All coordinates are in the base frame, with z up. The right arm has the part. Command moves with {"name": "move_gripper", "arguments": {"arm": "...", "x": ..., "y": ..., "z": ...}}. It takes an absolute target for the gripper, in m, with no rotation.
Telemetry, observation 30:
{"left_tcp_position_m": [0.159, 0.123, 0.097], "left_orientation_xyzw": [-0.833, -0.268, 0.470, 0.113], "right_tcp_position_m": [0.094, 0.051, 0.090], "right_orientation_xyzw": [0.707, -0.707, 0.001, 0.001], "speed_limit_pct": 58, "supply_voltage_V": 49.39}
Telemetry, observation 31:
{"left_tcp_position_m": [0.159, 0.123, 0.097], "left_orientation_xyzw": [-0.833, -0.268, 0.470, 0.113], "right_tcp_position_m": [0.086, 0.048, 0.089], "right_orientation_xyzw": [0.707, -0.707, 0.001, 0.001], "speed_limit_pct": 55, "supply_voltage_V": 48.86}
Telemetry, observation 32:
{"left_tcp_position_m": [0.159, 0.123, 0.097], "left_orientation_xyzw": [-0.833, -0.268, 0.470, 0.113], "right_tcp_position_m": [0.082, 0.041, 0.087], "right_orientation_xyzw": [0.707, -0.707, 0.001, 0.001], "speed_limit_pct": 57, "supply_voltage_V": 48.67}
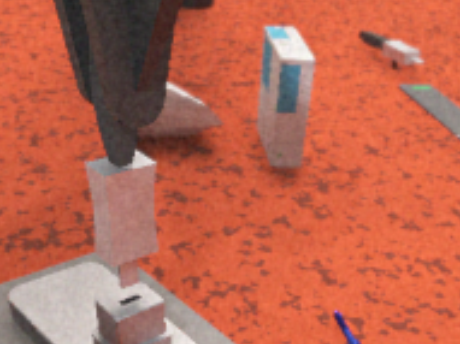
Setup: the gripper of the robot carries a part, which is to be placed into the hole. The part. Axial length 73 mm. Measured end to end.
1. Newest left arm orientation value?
[-0.833, -0.268, 0.470, 0.113]

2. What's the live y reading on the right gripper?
0.041

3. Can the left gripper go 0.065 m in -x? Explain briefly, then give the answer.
Now at [0.159, 0.123, 0.097]
Move by [-0.065, 0.000, 0.000]
x: 0.159 - 0.065 = 0.094
y: 0.123 + 0.000 = 0.123
z: 0.097 + 0.000 = 0.097
Answer: {"name": "move_gripper", "arguments": {"arm": "left", "x": 0.094, "y": 0.123, "z": 0.097}}

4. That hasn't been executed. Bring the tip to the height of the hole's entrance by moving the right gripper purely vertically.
{"name": "move_gripper", "arguments": {"arm": "right", "x": 0.082, "y": 0.041, "z": 0.082}}
